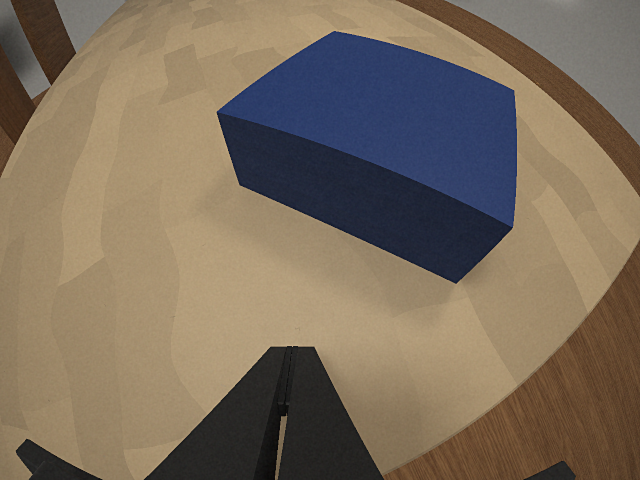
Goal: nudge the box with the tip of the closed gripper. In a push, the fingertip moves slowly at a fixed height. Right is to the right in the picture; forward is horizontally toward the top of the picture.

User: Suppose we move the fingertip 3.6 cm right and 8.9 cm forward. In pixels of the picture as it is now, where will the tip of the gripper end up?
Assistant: (369, 173)

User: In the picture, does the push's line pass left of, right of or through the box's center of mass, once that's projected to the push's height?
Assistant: Through it

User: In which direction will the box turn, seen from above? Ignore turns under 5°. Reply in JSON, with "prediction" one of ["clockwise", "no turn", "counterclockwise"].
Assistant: {"prediction": "no turn"}
